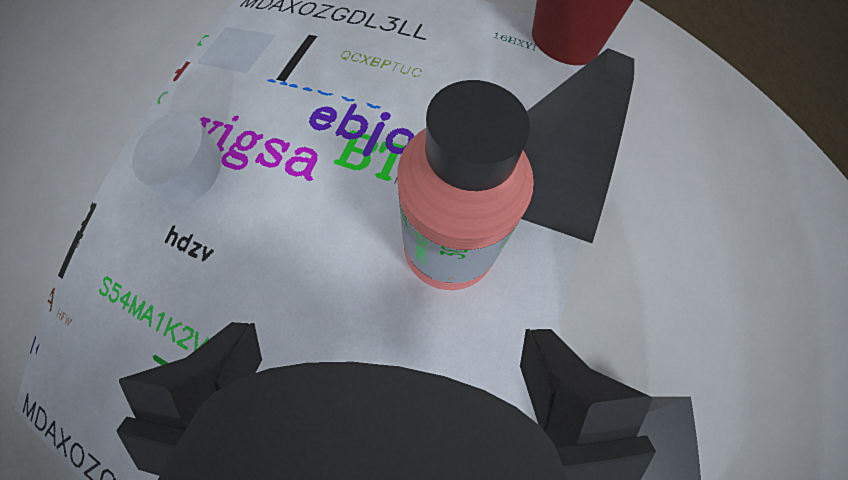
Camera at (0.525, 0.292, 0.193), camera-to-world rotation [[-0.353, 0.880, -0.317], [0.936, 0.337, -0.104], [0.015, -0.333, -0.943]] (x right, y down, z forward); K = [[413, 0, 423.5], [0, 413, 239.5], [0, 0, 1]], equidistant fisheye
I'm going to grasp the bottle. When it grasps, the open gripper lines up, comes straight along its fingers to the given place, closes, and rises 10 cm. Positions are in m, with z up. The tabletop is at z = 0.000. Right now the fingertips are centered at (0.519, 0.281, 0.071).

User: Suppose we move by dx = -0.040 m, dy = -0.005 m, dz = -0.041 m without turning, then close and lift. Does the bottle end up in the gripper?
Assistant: No

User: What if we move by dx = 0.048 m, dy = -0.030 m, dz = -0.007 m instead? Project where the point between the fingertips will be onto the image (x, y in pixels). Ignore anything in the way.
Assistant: (249, 446)
